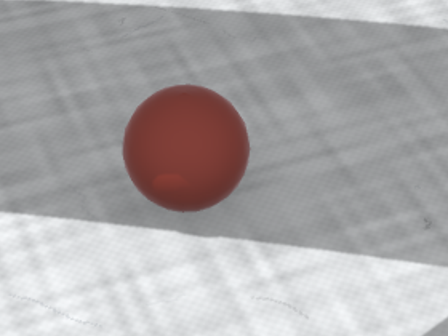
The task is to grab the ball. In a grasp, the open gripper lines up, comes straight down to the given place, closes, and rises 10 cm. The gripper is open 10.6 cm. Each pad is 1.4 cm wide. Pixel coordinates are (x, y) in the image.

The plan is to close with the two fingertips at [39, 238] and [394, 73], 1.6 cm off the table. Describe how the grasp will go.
It's held firmly, and lifts cleanly.
